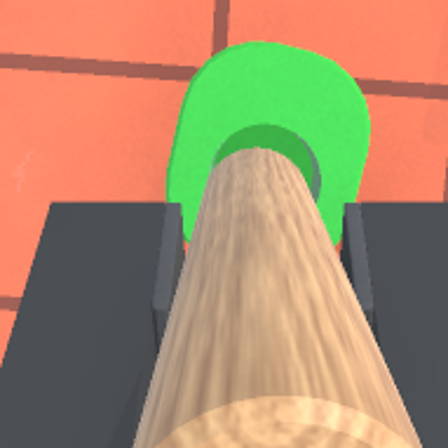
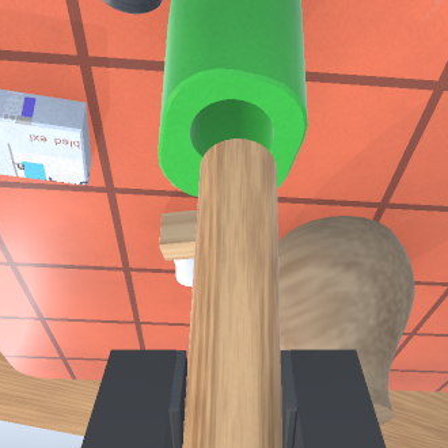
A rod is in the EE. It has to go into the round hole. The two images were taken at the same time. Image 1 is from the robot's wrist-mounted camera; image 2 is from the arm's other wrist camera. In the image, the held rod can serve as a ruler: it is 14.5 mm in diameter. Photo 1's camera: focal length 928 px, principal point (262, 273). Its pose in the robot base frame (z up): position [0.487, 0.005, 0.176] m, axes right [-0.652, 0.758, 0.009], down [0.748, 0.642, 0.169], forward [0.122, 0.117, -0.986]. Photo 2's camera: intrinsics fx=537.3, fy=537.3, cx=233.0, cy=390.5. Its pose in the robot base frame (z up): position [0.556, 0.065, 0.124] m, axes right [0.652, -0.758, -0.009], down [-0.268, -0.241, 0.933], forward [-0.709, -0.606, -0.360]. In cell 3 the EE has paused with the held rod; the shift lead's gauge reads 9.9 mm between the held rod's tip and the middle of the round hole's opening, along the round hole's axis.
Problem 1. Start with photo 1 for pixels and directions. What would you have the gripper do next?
Swing the rod's tail end 4° toward the top of the picture, pivoting on its tip. Move the rod 1 mm to the right and 2 mm toward the top of the picture. Then guide it straight in.
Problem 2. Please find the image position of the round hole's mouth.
(264, 181)
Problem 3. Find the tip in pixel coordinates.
(255, 199)
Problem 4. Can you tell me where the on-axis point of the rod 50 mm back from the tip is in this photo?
(262, 295)
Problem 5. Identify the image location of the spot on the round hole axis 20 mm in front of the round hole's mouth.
(266, 193)
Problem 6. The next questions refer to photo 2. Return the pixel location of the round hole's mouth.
(232, 135)
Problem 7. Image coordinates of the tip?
(238, 168)
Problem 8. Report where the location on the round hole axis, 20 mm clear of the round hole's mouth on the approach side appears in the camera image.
(231, 217)
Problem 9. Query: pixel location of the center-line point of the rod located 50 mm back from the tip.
(233, 411)
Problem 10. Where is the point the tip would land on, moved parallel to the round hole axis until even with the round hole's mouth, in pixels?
(238, 128)
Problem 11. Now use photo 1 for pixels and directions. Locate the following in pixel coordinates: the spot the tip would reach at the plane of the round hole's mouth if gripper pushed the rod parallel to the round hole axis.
(255, 193)
